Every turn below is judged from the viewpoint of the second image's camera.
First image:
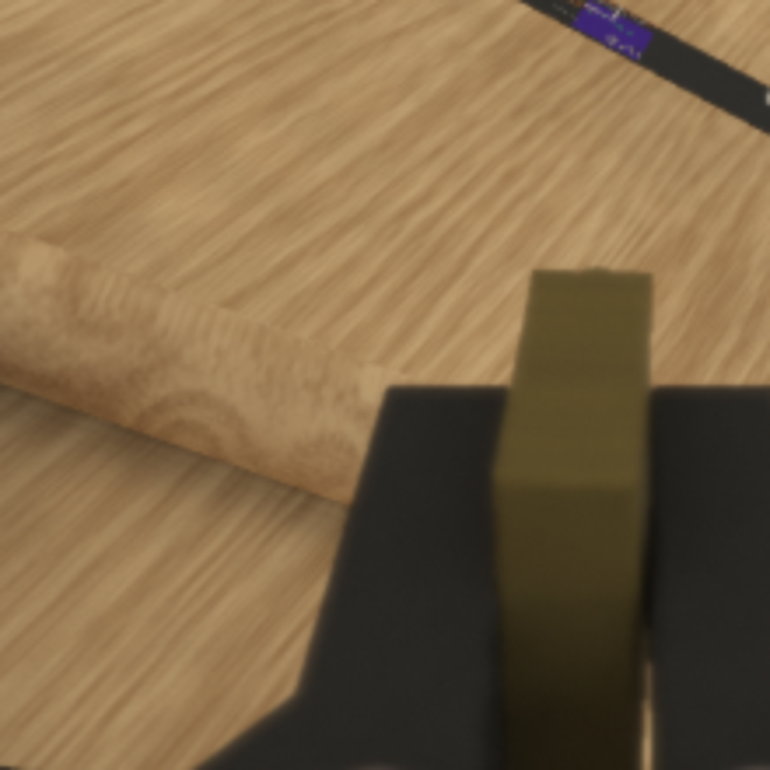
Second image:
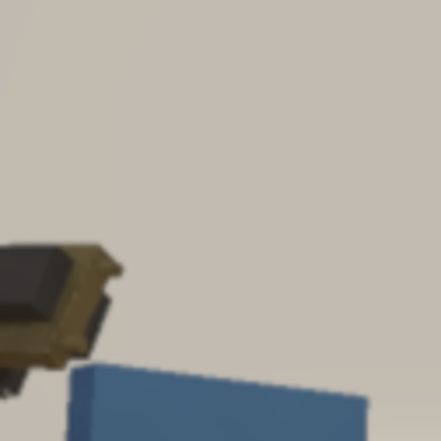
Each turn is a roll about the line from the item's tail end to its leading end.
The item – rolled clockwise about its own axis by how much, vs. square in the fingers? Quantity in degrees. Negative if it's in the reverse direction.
0

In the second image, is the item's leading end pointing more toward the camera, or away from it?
toward

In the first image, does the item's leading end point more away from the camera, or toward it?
away
